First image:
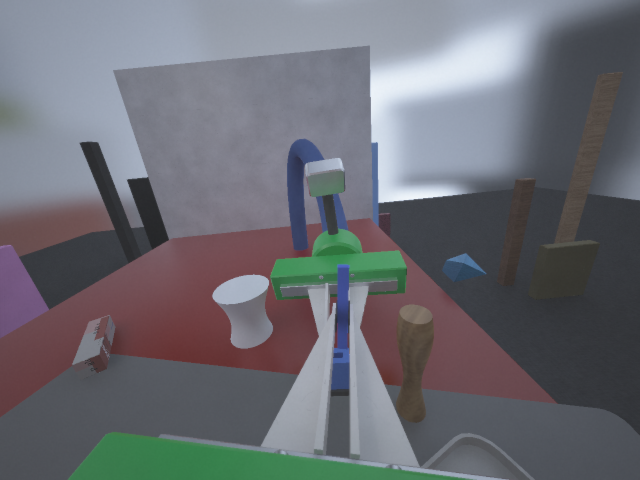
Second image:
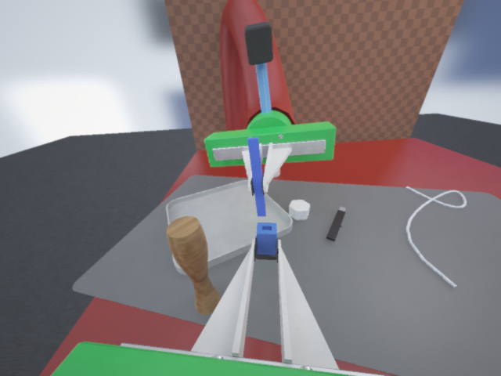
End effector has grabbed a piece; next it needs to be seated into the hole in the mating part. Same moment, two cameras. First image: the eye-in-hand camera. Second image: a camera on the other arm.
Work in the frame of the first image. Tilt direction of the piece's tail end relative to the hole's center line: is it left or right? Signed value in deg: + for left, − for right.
-5
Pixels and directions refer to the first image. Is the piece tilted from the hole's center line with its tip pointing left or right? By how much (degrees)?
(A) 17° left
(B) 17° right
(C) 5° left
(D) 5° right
C
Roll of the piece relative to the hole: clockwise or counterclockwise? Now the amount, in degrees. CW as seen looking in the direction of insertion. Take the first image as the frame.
Hard to tell from this view: somewhere between 17° clockwise and 14° counterclockwise. A closer look or another angle would help.
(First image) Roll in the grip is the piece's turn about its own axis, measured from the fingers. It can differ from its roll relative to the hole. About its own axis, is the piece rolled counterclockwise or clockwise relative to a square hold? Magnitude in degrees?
Can't tell exactly from this view: probably between 7° clockwise and 24° counterclockwise. A closer look or another angle would help.
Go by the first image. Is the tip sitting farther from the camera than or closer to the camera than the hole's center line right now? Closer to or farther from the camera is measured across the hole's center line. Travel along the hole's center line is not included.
closer
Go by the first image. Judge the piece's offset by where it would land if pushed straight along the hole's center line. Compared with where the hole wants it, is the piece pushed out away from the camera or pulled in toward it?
Pulled in
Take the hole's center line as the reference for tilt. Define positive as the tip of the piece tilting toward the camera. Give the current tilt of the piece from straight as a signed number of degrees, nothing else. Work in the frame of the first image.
-2
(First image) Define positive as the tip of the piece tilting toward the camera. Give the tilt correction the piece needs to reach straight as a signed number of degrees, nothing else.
2
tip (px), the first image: (342, 346)
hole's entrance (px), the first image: (337, 355)
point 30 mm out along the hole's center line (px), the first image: (333, 322)
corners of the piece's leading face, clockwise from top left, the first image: (337, 344), (347, 345), (347, 349), (337, 348)
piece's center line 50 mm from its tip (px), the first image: (343, 287)
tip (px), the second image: (261, 215)
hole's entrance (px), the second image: (266, 228)
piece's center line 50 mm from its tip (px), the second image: (255, 159)
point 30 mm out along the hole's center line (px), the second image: (267, 199)
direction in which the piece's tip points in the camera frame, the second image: [0.12, 0.87, 0.48]
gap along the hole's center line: 11.1 mm
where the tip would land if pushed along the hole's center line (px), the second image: (261, 225)
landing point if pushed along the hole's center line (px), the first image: (343, 358)
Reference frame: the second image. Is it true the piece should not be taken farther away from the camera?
Yes
